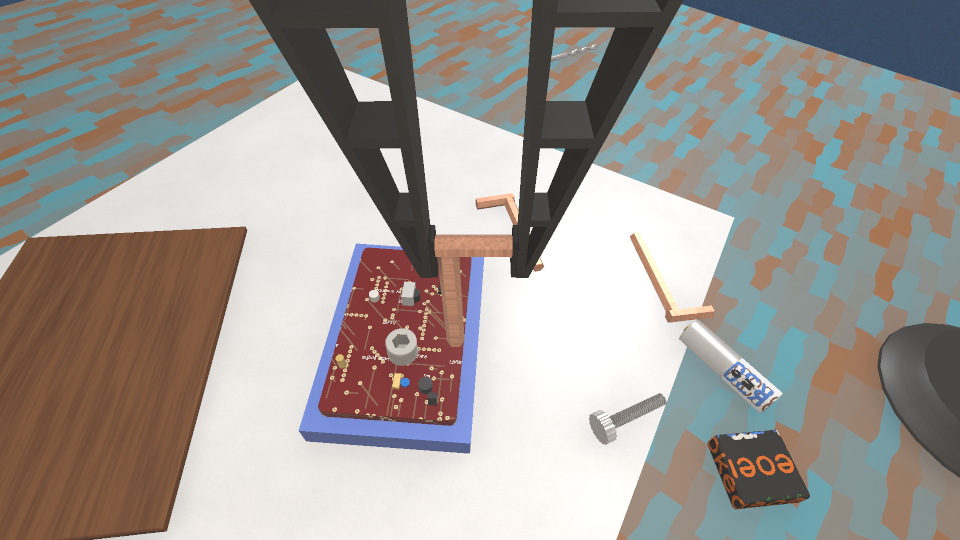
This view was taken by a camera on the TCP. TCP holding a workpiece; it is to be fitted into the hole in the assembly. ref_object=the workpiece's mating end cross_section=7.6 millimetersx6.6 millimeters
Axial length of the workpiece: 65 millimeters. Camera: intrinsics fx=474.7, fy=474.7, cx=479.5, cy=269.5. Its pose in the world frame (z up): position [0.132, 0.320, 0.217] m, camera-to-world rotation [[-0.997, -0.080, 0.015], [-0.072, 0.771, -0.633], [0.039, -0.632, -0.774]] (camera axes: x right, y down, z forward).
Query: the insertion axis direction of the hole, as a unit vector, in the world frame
[0.00, 0.00, -1.00]
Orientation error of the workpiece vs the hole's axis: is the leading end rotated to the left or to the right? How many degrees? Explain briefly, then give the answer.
Leading end at [455, 341]
50 mm back along its center line: [449, 266]
If it were straight, that would be at [455, 266]
The difference has a component of 6.5 px to the left
At about 2.88 px/mm, that's 6.5 / 2.88 = 2.3 mm
Its top leans asin(2.3 / 50) = 3° that way, so its leading end points to the right
So: Right, 3°
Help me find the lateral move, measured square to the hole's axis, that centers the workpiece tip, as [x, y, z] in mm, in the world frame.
[25.4, -4.3, 0.0]
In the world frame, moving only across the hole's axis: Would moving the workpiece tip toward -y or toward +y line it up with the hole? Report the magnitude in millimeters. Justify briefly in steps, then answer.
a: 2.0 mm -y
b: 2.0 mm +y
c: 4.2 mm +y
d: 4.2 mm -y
Move to the right ≈ -23.9 mm, along [-0.98, -0.22, 0.00]
Move away from the viewer ≈ 9.7 mm, along [0.22, -0.98, 0.00]
y: -23.9 × -0.22 + 9.7 × -0.98 = -4.2 mm
So: d
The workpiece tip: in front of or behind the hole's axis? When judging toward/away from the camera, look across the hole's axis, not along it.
In front
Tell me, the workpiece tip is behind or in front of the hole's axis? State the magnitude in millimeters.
In front, 9.7 mm
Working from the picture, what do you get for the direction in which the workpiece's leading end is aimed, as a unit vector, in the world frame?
[-0.05, -0.01, -1.00]
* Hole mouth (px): [400, 341]
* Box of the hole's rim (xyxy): [392, 334, 409, 348]
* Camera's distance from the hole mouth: 22.1 cm
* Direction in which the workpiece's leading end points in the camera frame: [0.01, 0.63, 0.78]
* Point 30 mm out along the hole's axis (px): [394, 303]
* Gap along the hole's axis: 11.4 mm
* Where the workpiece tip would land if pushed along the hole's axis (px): [455, 354]
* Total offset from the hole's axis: 25.8 mm
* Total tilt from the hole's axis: 3°
